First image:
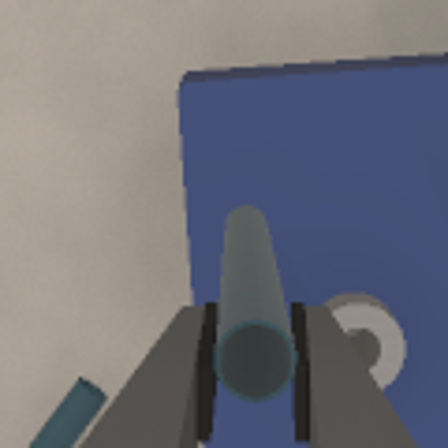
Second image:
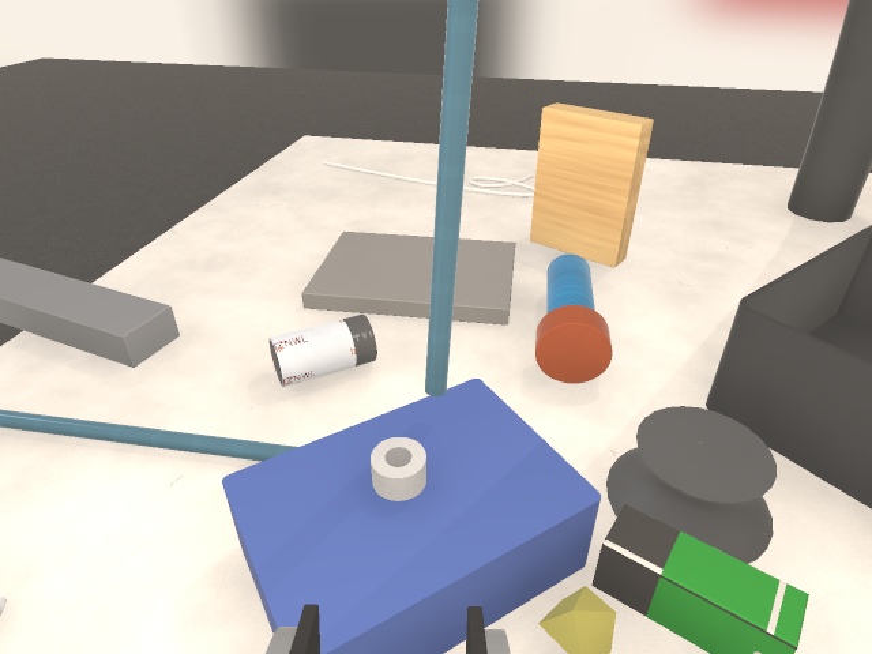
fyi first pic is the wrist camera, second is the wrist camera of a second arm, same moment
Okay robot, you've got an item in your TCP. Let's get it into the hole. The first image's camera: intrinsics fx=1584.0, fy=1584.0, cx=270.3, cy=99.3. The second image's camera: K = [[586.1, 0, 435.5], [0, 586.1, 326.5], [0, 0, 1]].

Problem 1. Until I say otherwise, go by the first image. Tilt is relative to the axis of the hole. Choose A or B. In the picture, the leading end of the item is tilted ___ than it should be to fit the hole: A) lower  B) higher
A
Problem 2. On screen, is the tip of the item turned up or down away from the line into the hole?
down
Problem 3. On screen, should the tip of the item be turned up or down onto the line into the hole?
up
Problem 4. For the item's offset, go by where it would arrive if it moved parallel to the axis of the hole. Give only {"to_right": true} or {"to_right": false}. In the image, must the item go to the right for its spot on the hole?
{"to_right": true}
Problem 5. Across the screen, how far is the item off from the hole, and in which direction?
22.4 mm to the left
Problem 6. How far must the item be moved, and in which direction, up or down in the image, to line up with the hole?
25.4 mm down
